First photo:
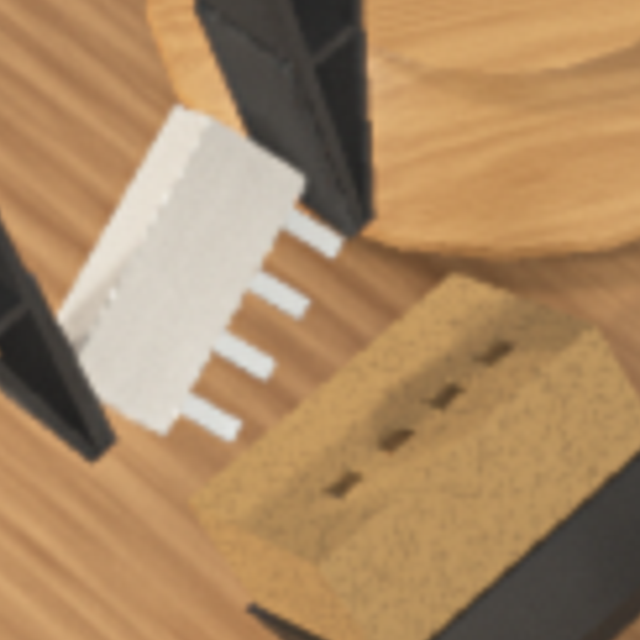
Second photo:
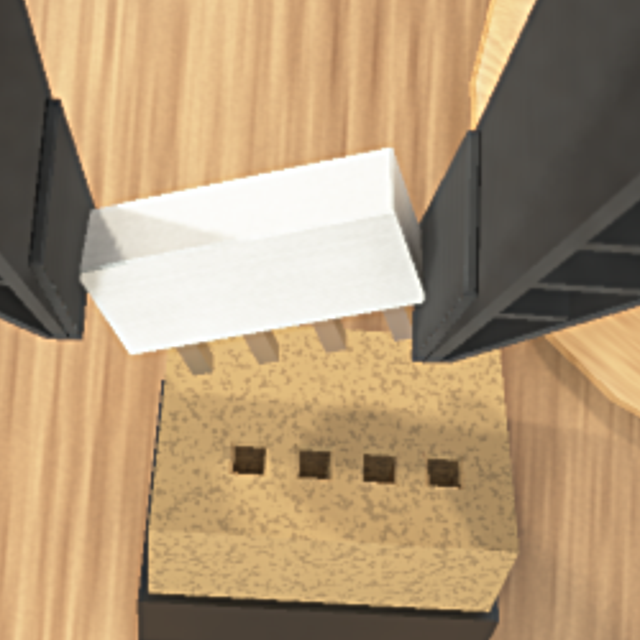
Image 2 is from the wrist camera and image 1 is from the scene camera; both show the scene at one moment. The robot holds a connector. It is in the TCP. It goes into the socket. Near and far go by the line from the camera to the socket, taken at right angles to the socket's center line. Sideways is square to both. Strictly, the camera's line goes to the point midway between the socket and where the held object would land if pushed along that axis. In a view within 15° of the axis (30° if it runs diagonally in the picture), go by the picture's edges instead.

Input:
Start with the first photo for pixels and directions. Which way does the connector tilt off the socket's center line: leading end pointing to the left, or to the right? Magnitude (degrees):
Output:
Right, 22 degrees
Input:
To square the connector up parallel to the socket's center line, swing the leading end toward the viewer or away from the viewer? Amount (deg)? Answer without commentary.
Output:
Toward, 6 degrees
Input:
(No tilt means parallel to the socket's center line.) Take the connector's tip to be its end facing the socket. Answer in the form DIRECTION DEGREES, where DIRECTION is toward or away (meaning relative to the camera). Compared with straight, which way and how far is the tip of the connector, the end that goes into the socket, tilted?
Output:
away 6
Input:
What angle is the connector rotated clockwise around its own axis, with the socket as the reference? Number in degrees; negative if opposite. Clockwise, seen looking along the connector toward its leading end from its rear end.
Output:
0
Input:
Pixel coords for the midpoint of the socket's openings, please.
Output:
(420, 415)
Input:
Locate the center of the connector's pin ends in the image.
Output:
(282, 338)
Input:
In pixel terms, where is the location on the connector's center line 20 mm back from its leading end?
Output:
(145, 255)
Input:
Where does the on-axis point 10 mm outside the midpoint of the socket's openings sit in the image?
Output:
(378, 350)
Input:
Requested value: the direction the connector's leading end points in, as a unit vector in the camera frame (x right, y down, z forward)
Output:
[0.64, 0.41, 0.65]
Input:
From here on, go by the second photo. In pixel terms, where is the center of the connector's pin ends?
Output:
(302, 349)
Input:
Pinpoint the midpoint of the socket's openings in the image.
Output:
(347, 464)
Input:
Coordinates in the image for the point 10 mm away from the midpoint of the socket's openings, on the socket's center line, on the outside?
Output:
(358, 420)
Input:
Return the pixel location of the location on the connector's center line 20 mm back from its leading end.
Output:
(244, 233)
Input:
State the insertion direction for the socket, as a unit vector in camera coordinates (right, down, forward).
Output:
[-0.11, 0.61, 0.79]
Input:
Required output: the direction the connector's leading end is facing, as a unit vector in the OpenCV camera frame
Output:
[0.28, 0.61, 0.74]
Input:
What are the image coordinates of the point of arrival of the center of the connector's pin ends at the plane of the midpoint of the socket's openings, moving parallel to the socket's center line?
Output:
(289, 426)
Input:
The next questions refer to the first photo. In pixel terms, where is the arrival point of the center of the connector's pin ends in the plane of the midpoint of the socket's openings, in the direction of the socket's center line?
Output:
(352, 446)
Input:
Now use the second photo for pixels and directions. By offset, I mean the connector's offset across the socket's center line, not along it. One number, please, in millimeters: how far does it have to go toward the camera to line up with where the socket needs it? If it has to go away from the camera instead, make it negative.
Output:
+3.7 mm
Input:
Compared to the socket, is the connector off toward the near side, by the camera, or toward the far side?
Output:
Toward the far side, 3.7 mm.
